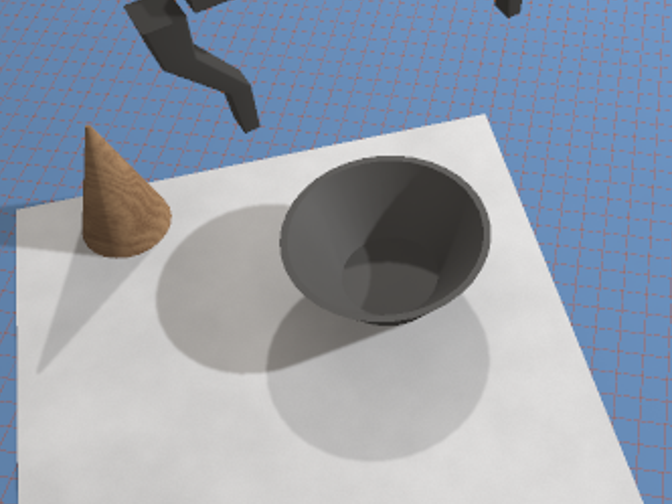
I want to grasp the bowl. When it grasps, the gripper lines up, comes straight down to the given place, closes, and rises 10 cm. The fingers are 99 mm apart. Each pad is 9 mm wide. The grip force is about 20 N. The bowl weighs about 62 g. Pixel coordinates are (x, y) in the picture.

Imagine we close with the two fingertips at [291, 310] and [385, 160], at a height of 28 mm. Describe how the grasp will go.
It's held firmly, and lifts cleanly.
